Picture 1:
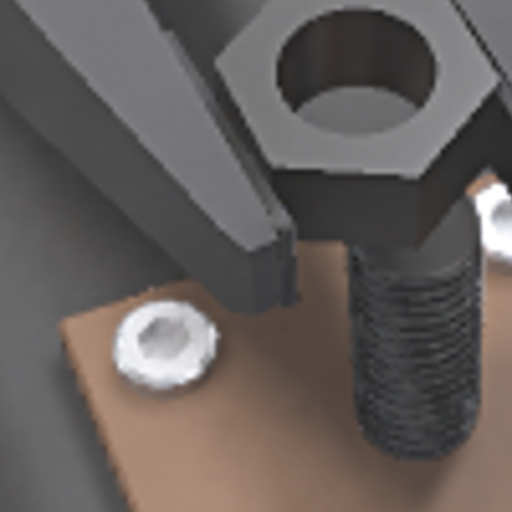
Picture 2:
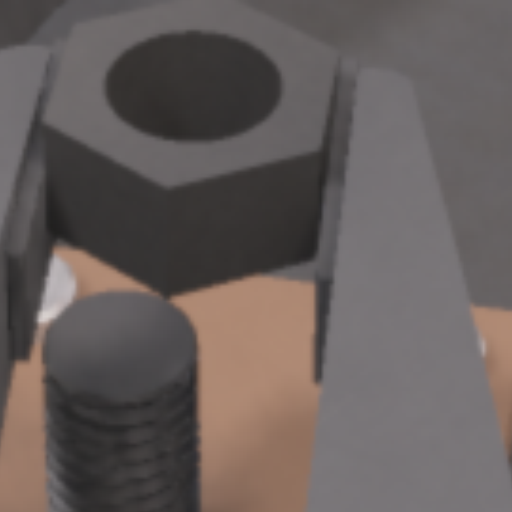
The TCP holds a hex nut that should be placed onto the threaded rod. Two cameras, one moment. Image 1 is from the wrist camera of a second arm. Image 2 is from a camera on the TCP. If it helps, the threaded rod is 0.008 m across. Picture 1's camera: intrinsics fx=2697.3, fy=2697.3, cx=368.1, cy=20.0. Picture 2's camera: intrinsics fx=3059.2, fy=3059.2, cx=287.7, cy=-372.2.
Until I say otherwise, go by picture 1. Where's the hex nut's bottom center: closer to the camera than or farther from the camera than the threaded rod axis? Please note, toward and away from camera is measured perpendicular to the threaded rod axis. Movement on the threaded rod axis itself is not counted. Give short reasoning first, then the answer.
Picture 1: bottom at (357, 148), threaded rod at (414, 222)
Picture 2: bottom at (192, 198), threaded rod at (120, 342)
Let g be the gap along the axis, d the offset away from picture 1's camera, and s the offset to the right in picture 1
s ≈ -3.0 mm
In picture 1 it looks 4.0 mm out along the axis: 0.6 g + 0.8 d + 0.01 s = 4.0
In picture 2 it looks 6.5 mm out along the axis: 0.7 g - 0.58 d + 0.41 s = 6.5
Solving: g = 9.4 mm, d = -2.0 mm
=> Closer
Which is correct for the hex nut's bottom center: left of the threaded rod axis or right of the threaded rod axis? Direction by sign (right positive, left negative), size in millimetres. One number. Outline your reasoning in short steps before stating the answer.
Bottom at (357, 148), threaded rod at (414, 222)
Gap along the axis ≈ 9.4 mm
Pushed straight on, it lands at (362, 252)
Its miss has a component of 53.1 px left
Scale that way ≈ 17.78 px/mm
Offset = 53.1 / 17.78 = 3.0 mm
=> -3.0
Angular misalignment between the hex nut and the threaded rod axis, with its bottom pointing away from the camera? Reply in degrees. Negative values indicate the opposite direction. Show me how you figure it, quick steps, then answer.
Bottom at (357, 148)
10 mm back along its center line: (355, 31)
If it were straight, that would be at (352, 25)
The difference has a component of 6.1 px closer to the camera
At about 14.92 px/mm, that's 6.1 / 14.92 = 0.4 mm
Its top leans asin(0.4 / 10) = 2° that way, so its bottom points farther from the camera
=> 2
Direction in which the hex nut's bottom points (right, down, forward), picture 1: [0.01, 0.63, 0.78]
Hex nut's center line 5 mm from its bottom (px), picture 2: (193, 115)
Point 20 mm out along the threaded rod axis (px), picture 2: (113, 26)
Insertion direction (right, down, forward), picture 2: [-0.01, 0.85, 0.53]
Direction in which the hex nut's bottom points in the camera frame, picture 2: [-0.02, 0.87, 0.50]
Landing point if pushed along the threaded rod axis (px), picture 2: (193, 340)
